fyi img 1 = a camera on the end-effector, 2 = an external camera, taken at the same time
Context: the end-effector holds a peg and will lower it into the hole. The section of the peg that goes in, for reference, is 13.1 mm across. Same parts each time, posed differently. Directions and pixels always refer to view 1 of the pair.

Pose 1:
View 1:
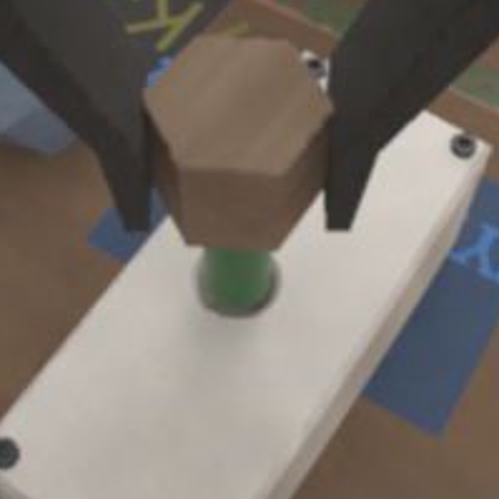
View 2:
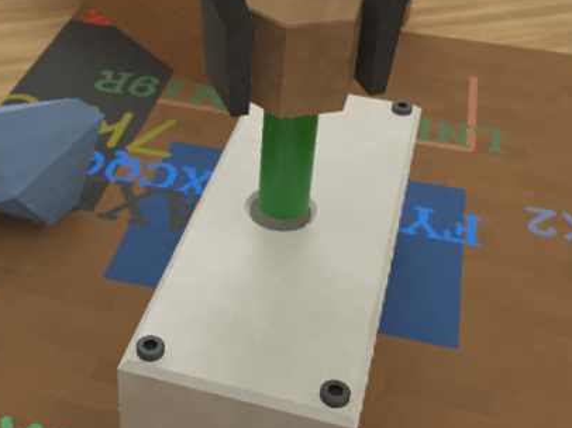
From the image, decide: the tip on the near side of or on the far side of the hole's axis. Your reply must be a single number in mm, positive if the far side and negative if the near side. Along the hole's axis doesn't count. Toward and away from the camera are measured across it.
-1.0
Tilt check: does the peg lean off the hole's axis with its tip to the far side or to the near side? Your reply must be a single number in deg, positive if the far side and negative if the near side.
0.0
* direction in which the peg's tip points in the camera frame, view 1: [0.01, 0.50, 0.87]
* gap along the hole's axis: 2.2 mm

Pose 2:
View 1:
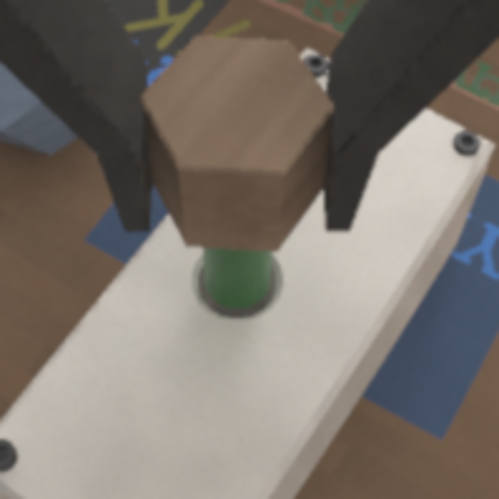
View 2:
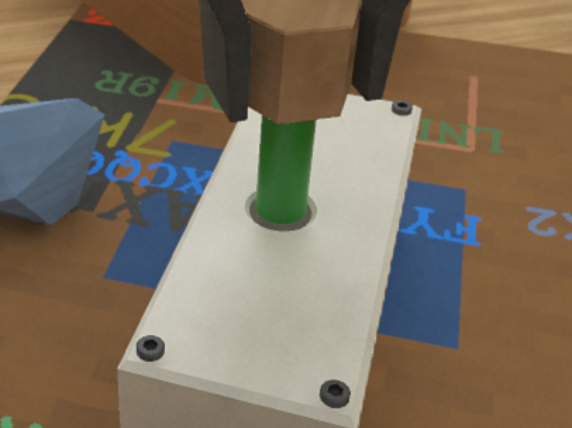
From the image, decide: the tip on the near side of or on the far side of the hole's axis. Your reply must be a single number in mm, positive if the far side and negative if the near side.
0.0
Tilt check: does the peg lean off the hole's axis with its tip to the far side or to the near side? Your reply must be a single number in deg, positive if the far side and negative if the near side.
0.0
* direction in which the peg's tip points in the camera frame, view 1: [0.01, 0.50, 0.87]
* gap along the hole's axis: 0.1 mm

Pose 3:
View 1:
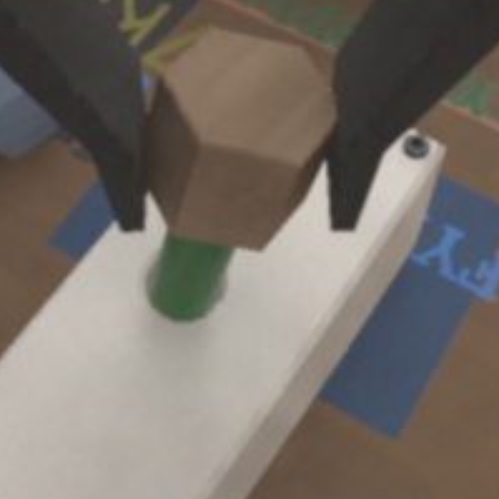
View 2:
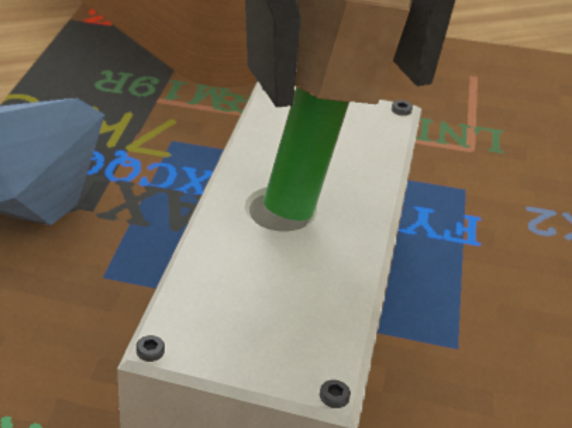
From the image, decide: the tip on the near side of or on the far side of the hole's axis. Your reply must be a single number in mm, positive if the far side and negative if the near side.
-4.6
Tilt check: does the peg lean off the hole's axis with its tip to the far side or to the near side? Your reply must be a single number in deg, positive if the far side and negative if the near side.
-4.3
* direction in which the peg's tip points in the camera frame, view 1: [-0.23, 0.57, 0.79]
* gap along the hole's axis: 4.0 mm
